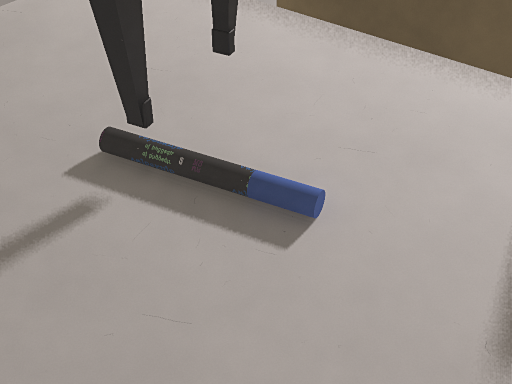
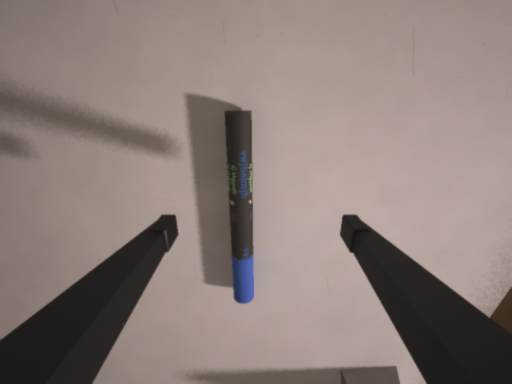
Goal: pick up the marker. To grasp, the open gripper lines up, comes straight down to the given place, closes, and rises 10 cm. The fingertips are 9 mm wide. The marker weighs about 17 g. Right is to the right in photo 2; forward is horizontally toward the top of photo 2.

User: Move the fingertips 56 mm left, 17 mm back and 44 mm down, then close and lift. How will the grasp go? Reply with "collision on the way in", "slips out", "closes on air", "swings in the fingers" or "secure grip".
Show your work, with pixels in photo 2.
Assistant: Open fingertips: (119, 215) and (236, 215)
Their height above the table: 9 mm
Way in: a finger hits the marker at (240, 213).
Answer: collision on the way in
